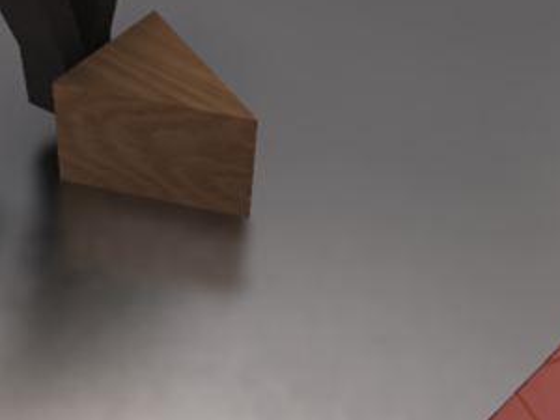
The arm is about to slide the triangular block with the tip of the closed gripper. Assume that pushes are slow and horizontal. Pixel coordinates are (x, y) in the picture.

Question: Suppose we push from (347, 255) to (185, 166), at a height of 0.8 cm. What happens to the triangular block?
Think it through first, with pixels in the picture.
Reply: In the picture, it goes mostly left.
The center of mass is at (153, 118). Projected to the push's height, it's at (153, 148).
The push's line passes through the center of mass.
Pushing left, through the center of mass, slides it with almost no turn.
Answer: It slides along with almost no turn.
